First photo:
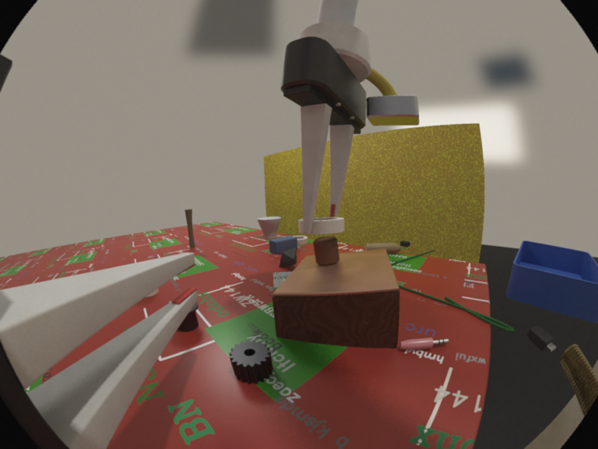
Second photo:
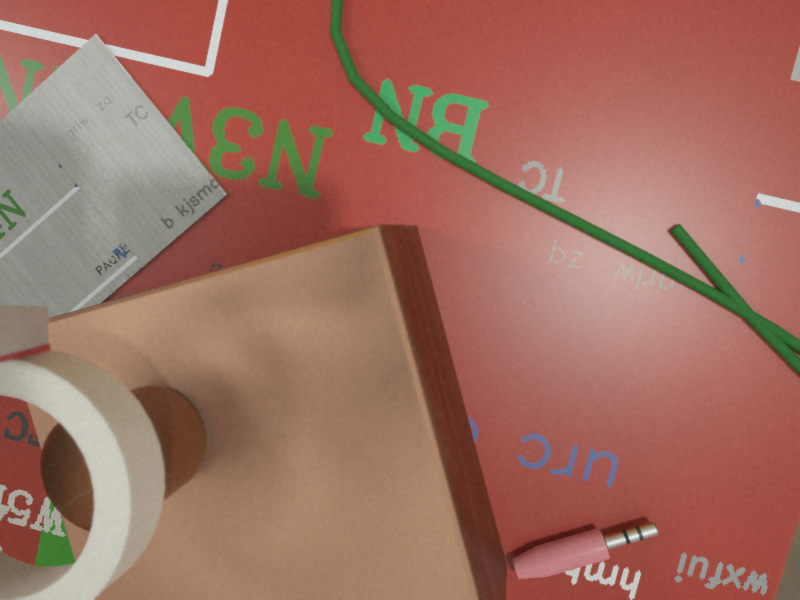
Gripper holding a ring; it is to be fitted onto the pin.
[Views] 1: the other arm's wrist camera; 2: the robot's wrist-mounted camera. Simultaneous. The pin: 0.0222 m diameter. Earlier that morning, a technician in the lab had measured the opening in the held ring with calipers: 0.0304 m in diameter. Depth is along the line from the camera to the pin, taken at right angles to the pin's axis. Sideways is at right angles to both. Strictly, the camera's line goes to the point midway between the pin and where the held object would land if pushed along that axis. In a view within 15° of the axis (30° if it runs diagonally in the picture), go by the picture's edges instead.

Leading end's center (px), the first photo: [321, 231]
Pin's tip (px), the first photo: [324, 238]
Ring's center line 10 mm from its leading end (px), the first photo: [321, 220]
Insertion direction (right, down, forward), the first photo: [0.16, 0.98, 0.11]
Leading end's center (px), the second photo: [44, 475]
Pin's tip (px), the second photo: [88, 477]
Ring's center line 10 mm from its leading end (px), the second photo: [1, 495]
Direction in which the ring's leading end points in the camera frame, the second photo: [0.10, -0.03, 0.99]
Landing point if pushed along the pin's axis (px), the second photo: [70, 461]
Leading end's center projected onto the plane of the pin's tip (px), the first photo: [322, 237]

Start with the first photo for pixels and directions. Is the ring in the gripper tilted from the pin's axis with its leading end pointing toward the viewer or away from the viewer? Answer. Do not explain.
Toward

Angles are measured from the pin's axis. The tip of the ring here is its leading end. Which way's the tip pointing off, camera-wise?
Toward the camera.

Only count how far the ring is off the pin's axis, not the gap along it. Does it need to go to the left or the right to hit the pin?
right

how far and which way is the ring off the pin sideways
2 mm left

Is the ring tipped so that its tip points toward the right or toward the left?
Its tip points toward the left.

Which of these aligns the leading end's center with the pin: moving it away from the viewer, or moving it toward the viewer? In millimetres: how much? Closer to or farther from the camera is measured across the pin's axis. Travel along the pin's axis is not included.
4 mm toward
